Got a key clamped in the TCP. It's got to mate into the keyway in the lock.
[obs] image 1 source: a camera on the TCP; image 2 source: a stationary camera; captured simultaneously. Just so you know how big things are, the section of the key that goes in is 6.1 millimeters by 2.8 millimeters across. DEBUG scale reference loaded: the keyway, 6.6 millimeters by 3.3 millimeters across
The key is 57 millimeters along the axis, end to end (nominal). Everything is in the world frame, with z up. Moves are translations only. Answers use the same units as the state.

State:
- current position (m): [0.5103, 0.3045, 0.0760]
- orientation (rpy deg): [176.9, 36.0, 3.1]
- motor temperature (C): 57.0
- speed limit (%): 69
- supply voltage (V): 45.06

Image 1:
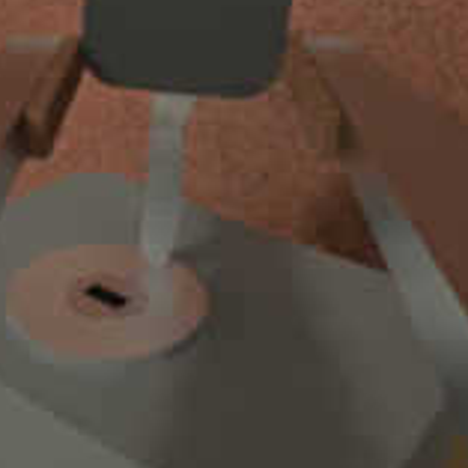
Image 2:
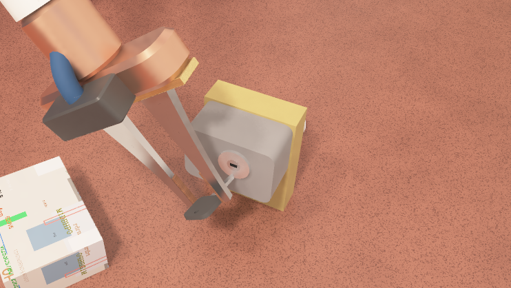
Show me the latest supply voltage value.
45.06 V

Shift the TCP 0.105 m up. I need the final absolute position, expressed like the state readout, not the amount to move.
[0.5103, 0.3045, 0.1810]
